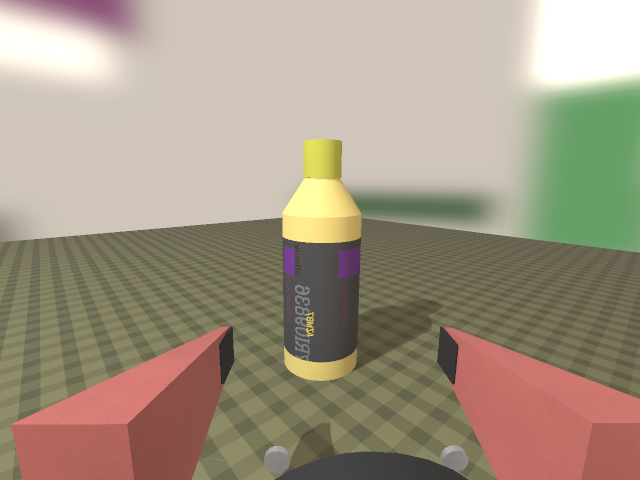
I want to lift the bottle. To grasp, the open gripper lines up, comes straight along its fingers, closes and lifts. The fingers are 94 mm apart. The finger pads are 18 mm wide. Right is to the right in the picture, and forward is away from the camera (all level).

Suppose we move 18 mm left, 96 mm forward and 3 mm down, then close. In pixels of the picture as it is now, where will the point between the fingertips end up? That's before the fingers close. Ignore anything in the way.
(306, 282)

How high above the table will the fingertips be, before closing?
68 mm

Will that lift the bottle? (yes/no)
yes

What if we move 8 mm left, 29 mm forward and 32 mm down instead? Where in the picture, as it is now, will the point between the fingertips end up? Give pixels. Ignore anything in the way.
(318, 369)

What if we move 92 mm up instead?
(340, 135)

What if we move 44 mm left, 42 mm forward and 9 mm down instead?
(259, 321)

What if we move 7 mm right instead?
(352, 344)
